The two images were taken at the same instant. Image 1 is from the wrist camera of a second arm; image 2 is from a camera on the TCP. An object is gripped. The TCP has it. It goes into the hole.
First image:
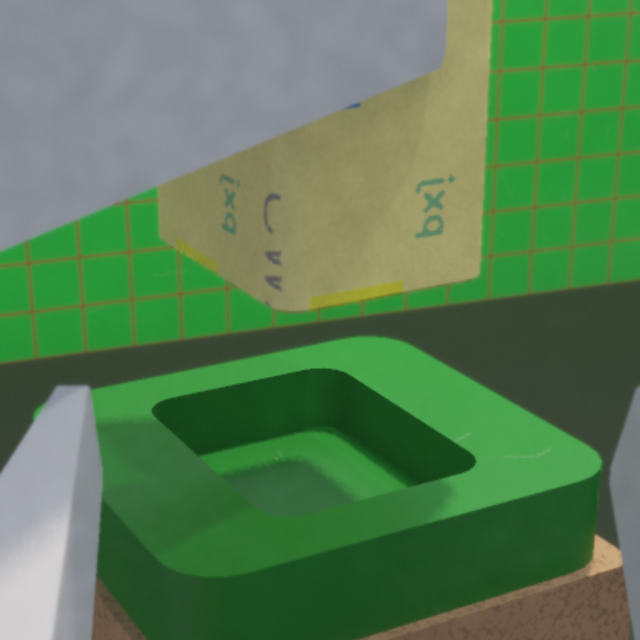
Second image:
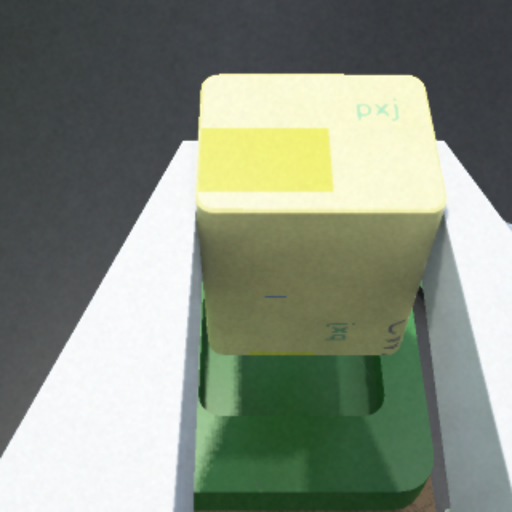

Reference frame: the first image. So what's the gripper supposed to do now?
Shift the object 1 mm farther from the camera. Then guide it straight in.
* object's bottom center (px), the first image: (311, 256)
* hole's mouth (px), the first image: (306, 433)
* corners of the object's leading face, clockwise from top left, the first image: (157, 236), (333, 209), (484, 278), (284, 316)
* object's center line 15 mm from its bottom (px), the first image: (311, 148)
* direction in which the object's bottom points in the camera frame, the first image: [0.02, 0.93, 0.38]
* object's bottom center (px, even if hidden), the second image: (301, 290)
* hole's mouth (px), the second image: (289, 346)
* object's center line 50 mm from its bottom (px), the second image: (316, 141)
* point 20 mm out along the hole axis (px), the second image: (293, 306)
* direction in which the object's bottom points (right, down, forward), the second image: [0.00, 0.65, 0.76]
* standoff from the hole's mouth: 27 mm
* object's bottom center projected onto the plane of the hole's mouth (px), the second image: (296, 346)
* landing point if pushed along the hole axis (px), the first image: (312, 437)
